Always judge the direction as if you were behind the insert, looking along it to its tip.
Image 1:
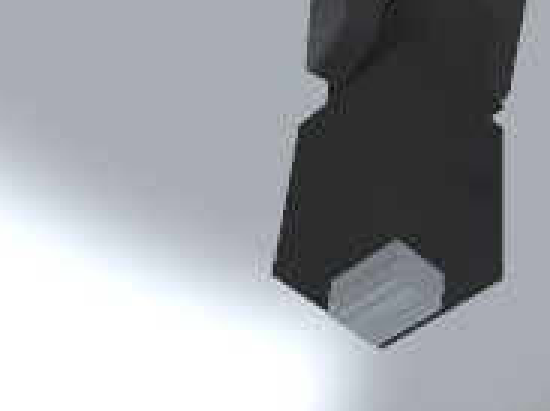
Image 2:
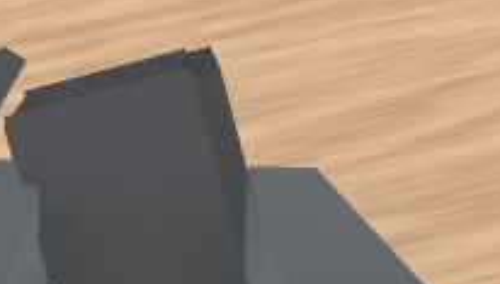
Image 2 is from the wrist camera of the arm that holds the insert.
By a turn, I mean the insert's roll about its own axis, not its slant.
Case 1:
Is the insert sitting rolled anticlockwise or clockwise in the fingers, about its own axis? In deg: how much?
Anticlockwise, 16.3°
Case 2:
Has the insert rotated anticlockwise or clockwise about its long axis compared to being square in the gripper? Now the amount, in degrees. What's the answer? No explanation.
Anticlockwise, 16.3°
